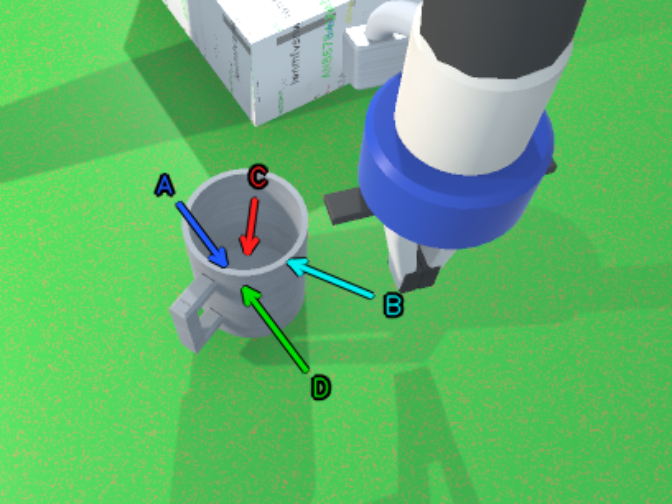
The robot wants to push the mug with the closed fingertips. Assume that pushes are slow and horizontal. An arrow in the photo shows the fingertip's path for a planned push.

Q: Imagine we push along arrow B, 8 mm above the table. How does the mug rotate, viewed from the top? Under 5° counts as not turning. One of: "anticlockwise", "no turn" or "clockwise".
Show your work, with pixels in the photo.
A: The push goes from [371, 295] to [290, 262].
In the photo, it goes mostly left.
The center of mass is at [243, 269]. Projected to the push's height, it's at [245, 290].
The push's line passes above the center of mass.
Pushing left, above the center of mass, turns it counterclockwise.
Answer: anticlockwise
